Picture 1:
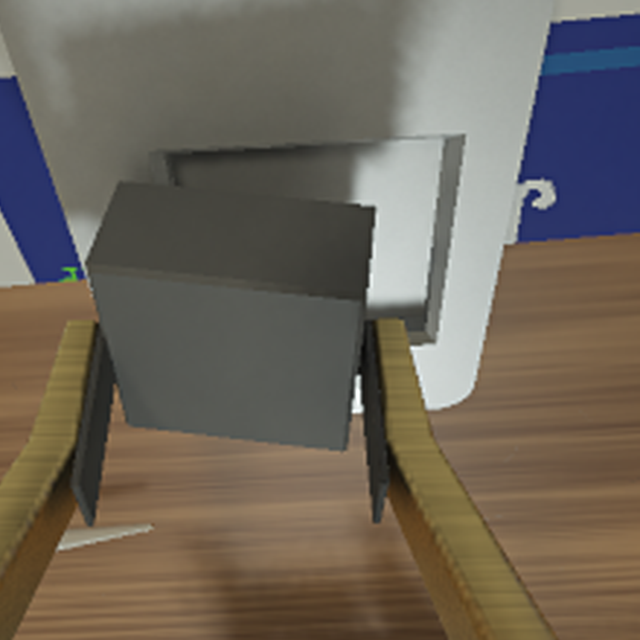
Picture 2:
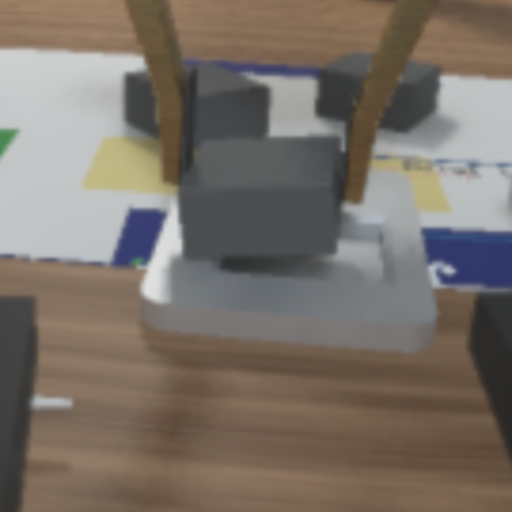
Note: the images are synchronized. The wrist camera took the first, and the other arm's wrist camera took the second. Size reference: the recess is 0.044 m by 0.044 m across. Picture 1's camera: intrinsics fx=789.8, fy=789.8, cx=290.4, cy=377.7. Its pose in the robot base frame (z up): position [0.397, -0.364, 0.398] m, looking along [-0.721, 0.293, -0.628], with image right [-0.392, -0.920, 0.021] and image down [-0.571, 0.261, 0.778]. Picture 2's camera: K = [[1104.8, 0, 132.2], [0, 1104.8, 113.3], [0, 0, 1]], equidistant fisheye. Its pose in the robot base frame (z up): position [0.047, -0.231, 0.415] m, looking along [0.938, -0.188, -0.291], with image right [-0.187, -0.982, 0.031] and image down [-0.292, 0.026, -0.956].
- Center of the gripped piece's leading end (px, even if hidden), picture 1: (250, 281)
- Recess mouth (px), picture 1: (310, 260)
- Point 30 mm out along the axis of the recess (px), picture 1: (318, 397)
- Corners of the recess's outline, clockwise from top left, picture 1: (162, 161), (451, 145), (427, 338), (202, 349)
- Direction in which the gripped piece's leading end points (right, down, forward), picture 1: [0.13, -0.78, 0.61]
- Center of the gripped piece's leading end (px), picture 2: (268, 228)
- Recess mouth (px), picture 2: (305, 241)
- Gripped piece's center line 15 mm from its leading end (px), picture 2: (263, 177)
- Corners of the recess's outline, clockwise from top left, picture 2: (232, 206), (381, 218), (389, 282), (219, 267)
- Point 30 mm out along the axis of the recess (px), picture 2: (315, 137)
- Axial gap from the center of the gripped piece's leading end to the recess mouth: 3 mm
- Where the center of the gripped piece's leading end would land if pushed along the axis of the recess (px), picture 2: (267, 240)
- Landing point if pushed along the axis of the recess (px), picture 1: (250, 268)
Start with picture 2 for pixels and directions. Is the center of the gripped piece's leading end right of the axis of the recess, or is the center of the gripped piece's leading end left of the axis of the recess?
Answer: Left
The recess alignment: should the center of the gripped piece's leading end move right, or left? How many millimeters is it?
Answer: 11 mm right
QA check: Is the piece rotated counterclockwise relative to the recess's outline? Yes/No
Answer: No
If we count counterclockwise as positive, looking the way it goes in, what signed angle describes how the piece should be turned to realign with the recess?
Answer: 4°
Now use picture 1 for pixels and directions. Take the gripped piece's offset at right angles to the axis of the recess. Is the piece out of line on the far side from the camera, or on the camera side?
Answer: On the far side from the camera, 2 mm.
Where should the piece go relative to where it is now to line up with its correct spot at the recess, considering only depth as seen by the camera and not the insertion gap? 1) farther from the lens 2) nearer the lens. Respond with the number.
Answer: 2
